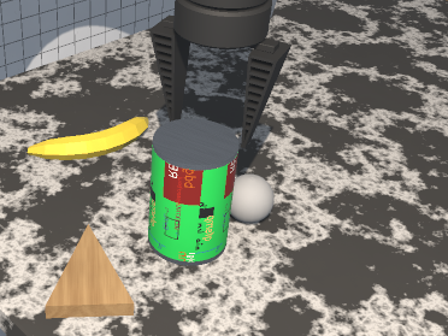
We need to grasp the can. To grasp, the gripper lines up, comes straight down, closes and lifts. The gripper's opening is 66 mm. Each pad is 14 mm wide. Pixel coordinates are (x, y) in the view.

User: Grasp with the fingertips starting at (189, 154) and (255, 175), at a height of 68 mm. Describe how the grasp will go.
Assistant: A finger hits the can on the way in.
